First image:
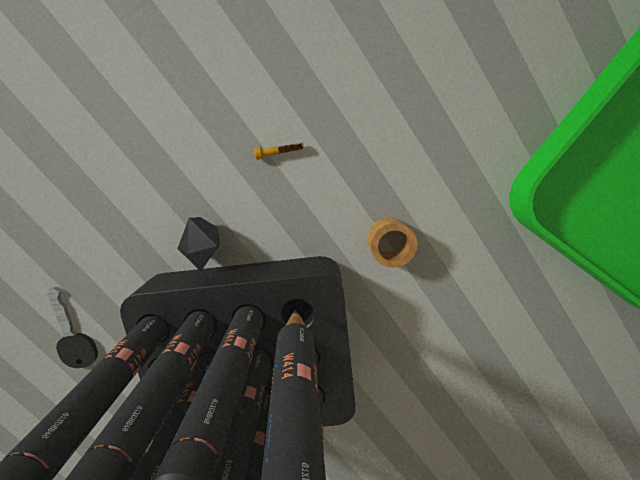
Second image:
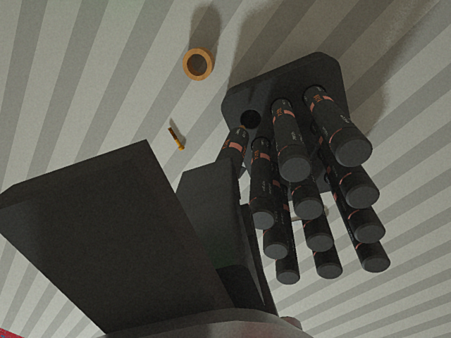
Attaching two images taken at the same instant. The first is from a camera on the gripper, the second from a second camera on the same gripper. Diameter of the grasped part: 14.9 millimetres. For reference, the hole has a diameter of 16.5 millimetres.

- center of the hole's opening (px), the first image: (297, 314)
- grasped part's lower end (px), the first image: (295, 311)
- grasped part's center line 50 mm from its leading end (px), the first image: (294, 373)
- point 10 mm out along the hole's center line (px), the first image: (296, 324)
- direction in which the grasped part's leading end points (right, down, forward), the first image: [-0.05, -0.24, 0.97]
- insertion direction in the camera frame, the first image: [0.01, -0.28, 0.96]
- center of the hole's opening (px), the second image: (250, 119)
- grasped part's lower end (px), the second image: (243, 125)
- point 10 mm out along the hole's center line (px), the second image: (250, 123)
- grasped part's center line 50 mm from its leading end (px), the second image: (233, 150)
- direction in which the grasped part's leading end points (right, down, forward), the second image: [0.19, -0.47, 0.86]
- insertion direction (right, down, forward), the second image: [0.13, -0.52, 0.84]
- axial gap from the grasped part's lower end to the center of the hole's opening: 8.3 mm
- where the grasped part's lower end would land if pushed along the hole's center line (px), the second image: (243, 121)
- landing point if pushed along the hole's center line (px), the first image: (296, 303)
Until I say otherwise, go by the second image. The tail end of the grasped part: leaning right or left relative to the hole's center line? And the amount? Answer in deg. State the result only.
left, 4 degrees
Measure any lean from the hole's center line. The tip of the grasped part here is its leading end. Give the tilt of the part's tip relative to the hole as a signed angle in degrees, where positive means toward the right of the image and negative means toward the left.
+4°
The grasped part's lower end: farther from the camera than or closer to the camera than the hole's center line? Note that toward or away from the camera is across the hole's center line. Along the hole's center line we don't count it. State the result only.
farther
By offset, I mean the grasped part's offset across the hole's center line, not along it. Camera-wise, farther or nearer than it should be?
Farther
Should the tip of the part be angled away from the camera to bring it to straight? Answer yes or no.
no
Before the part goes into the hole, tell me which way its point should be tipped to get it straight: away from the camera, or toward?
Toward
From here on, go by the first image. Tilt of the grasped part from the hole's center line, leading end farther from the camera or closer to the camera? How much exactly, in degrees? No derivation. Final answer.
farther, 3 degrees
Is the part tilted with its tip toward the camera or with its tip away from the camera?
It's tilted 3° with its tip away from the camera.
